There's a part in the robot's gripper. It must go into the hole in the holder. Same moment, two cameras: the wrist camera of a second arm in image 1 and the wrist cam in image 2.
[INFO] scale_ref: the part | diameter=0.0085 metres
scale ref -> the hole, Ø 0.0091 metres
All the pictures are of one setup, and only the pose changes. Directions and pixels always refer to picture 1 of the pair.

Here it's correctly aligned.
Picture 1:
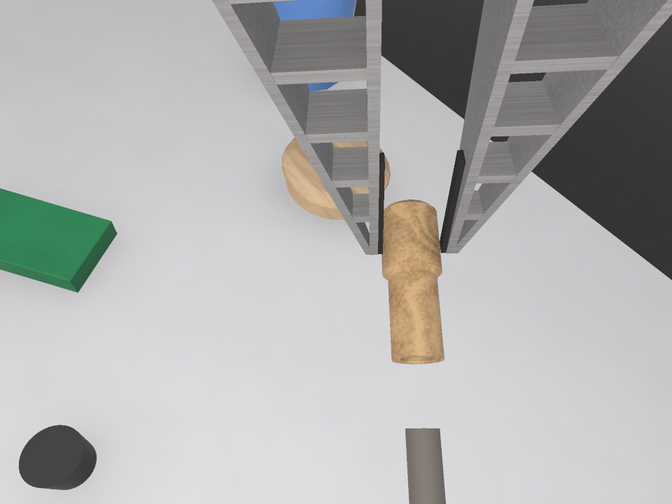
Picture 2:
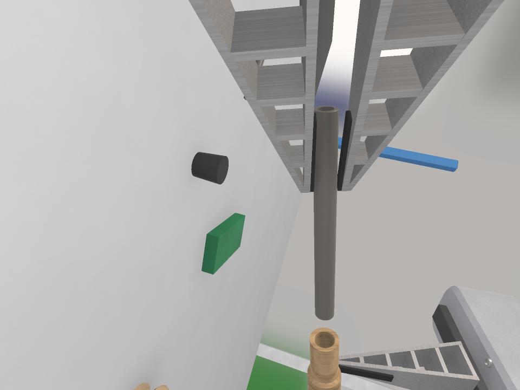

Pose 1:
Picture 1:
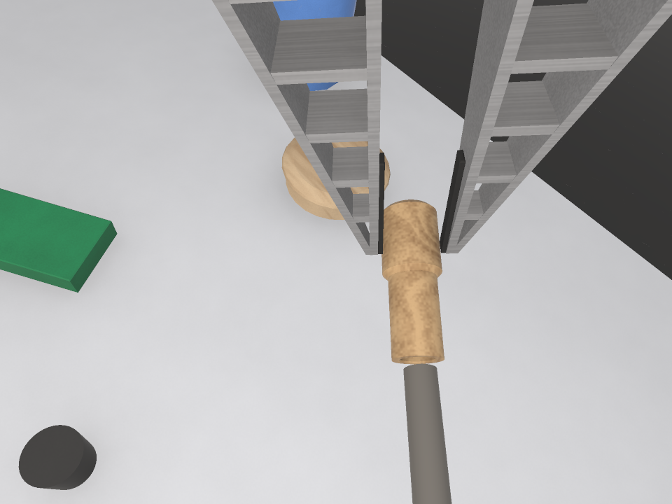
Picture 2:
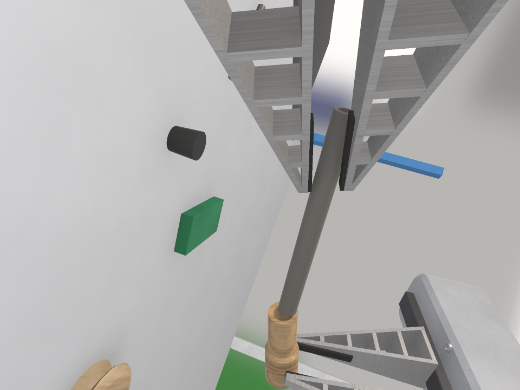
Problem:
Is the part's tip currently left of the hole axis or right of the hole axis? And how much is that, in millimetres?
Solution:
0.4 mm right
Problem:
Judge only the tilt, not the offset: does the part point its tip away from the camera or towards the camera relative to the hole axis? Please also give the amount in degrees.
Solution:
10 degrees away

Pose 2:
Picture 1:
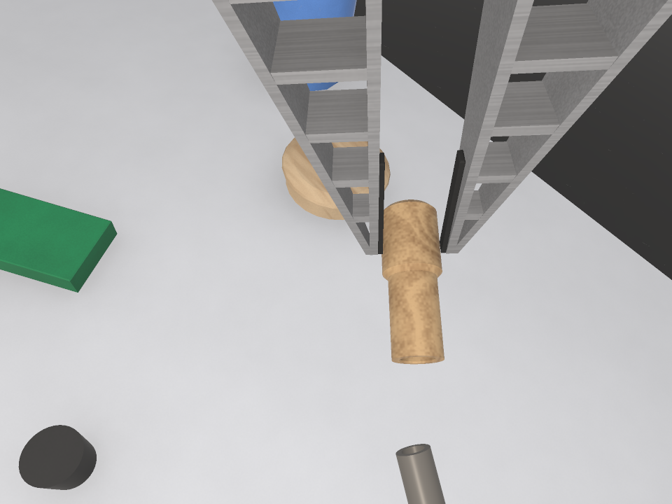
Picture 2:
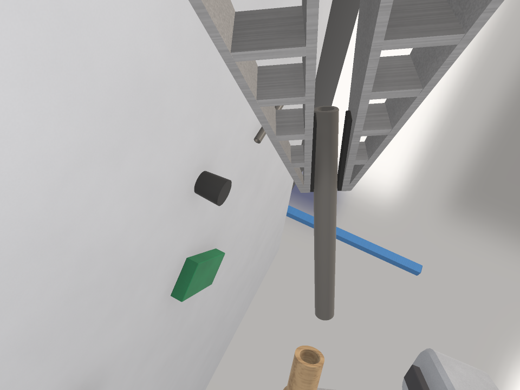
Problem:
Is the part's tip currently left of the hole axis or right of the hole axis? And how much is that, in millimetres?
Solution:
2.6 mm left
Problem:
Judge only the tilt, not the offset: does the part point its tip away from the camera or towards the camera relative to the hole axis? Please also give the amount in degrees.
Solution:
14 degrees towards

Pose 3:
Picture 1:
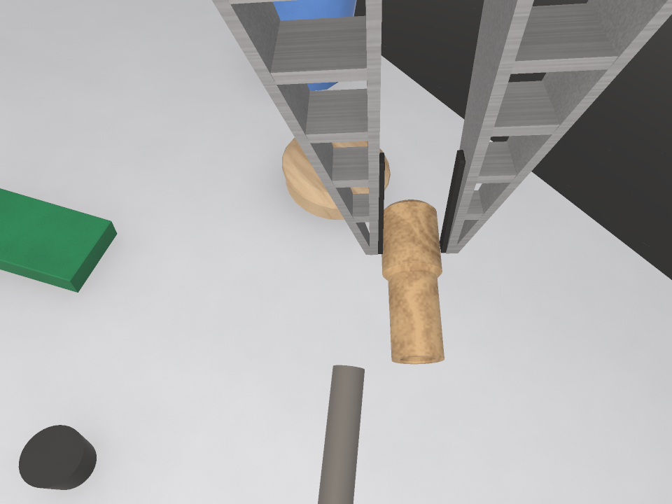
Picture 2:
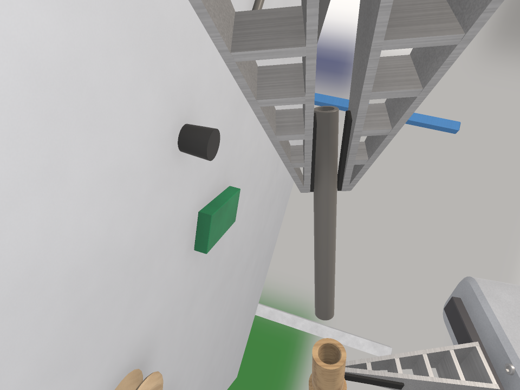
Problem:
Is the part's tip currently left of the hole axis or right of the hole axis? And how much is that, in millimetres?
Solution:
18.1 mm left
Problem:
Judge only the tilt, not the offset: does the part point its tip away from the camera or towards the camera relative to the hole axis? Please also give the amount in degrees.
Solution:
0 degrees

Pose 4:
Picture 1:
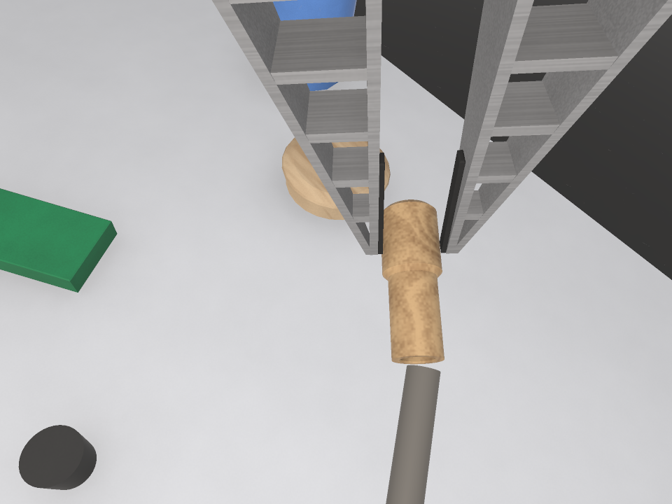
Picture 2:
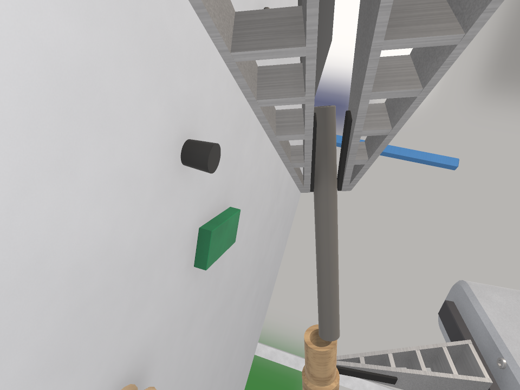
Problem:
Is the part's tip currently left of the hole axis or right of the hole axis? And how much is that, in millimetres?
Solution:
1.3 mm right

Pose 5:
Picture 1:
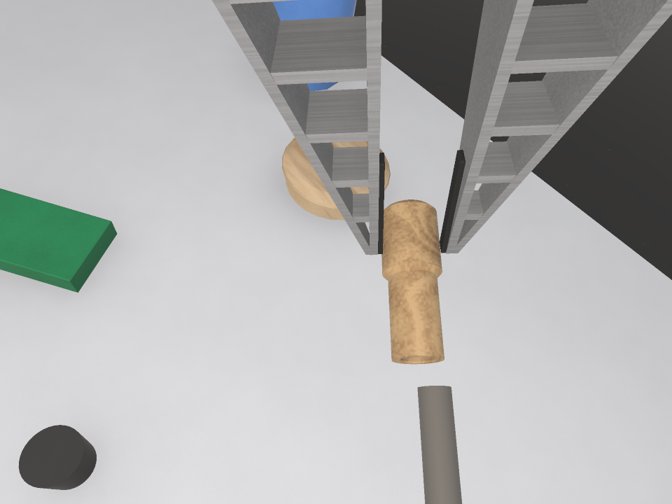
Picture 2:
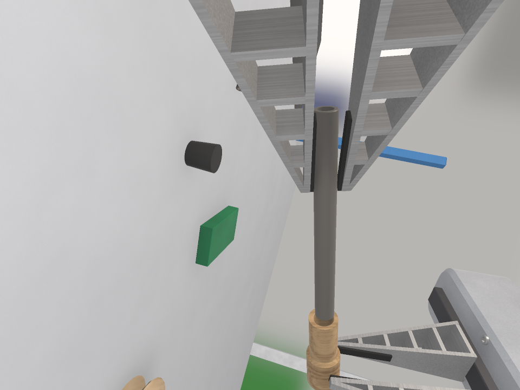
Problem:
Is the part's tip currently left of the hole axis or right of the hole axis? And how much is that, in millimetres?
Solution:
3.6 mm right
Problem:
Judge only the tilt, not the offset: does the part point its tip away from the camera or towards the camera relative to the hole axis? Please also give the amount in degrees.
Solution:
0 degrees
